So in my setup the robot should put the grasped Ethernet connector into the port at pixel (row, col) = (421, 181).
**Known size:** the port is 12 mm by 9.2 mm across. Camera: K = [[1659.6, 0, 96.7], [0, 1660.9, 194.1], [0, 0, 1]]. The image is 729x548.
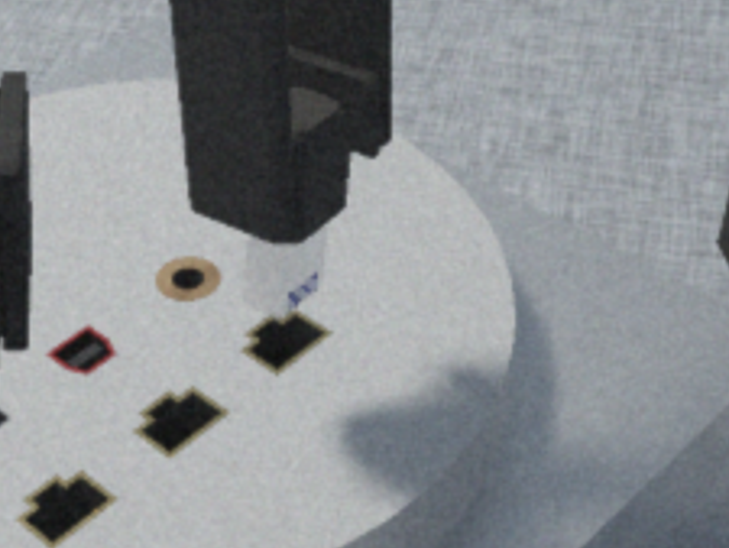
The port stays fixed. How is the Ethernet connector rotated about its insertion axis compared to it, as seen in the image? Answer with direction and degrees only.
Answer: counterclockwise 9 degrees
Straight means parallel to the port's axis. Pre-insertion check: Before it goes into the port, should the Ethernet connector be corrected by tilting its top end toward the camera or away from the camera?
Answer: Its top end should be tilted 6° toward the camera.
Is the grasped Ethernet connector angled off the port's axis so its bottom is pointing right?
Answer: No
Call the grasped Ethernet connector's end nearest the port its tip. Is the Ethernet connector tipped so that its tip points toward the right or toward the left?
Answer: Its tip points toward the left.
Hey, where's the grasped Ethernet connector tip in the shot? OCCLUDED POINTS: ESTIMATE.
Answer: x=283, y=295
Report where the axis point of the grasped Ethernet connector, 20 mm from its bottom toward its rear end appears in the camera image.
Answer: x=291, y=184
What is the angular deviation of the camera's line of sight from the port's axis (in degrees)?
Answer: 43
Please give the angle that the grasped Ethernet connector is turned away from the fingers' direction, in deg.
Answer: 8
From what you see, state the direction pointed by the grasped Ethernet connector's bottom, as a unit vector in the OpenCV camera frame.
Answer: [0.00, 0.83, 0.55]
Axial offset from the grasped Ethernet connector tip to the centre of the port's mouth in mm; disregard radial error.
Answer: 27.4 mm
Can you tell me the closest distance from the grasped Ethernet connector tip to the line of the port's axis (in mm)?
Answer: 17.3
